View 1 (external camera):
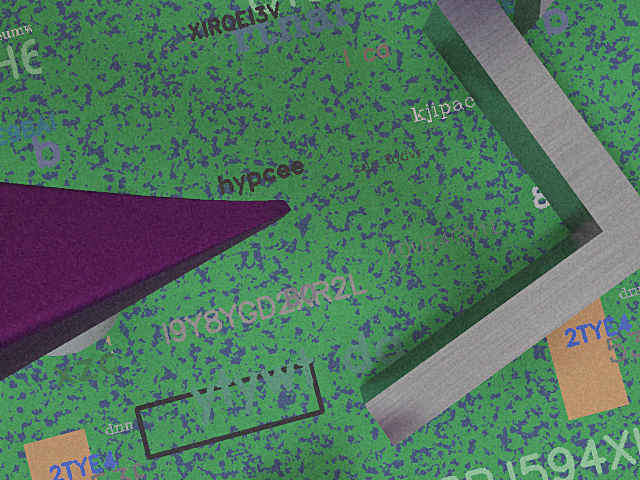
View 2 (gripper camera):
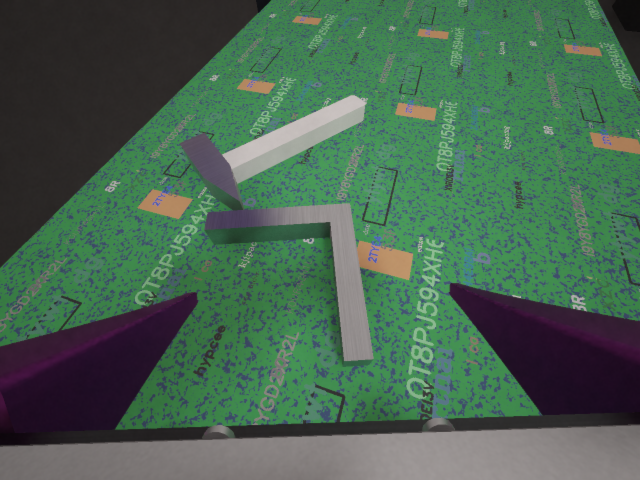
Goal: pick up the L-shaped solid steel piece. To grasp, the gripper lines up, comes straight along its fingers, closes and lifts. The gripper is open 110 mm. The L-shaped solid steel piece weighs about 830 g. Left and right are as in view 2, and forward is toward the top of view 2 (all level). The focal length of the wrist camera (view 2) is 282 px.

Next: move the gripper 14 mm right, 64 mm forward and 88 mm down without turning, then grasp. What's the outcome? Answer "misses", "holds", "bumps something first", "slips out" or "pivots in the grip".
holds

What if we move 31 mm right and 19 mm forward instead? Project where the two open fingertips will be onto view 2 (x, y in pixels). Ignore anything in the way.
(271, 258) and (505, 249)

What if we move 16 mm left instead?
(160, 297) and (411, 288)
